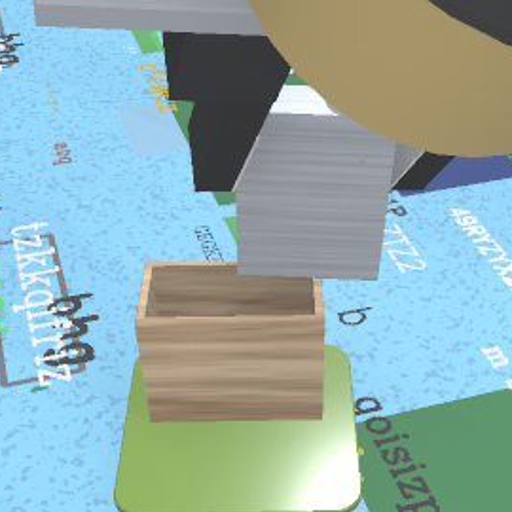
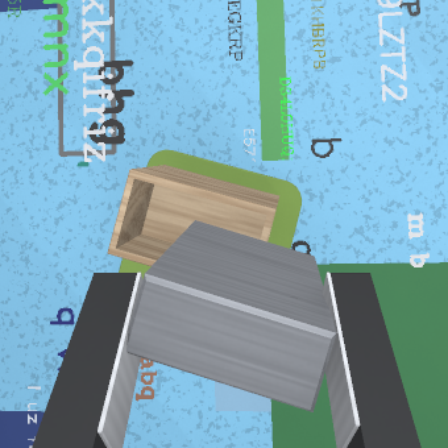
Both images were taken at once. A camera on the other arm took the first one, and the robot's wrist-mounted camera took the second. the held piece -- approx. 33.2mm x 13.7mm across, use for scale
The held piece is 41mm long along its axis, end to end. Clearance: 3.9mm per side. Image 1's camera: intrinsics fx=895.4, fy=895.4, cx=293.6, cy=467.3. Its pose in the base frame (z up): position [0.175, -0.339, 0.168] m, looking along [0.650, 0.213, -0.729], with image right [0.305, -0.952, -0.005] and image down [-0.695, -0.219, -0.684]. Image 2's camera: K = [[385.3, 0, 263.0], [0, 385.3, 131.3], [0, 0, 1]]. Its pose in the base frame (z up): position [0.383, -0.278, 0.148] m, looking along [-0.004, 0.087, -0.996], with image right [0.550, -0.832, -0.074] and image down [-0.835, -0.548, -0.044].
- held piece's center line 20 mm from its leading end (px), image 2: (240, 292)
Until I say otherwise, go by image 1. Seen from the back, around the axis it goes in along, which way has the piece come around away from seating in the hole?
Clockwise
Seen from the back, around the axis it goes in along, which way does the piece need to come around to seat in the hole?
Counterclockwise
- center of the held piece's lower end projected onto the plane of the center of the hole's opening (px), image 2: (250, 253)
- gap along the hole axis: 8.3 mm
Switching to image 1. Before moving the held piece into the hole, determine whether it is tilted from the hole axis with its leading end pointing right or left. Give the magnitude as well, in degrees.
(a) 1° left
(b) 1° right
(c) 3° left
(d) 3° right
c
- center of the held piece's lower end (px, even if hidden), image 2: (247, 261)
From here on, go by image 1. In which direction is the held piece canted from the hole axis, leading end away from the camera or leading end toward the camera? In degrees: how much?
2° away
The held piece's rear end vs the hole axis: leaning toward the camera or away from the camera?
toward
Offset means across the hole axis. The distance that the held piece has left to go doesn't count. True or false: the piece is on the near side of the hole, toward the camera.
True
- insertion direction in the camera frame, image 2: [0.07, 0.04, 1.00]
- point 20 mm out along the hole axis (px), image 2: (168, 249)
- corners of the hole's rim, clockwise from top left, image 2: (134, 178), (266, 215), (247, 287), (115, 248)
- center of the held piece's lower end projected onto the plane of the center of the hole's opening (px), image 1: (307, 291)
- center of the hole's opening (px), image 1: (231, 289)
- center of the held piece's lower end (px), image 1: (307, 262)
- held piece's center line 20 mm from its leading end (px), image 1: (311, 188)
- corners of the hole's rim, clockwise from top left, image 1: (152, 266), (312, 263), (315, 314), (144, 317)
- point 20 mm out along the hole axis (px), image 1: (226, 218)
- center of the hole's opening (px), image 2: (190, 232)
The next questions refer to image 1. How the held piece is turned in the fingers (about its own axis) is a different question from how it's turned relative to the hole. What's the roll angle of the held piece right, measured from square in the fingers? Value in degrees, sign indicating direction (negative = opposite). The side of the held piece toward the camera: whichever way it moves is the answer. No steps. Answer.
-15
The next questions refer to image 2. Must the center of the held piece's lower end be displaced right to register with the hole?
no
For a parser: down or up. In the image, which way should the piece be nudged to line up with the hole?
up
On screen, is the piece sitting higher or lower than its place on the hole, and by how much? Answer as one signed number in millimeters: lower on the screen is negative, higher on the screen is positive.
-5.8 mm
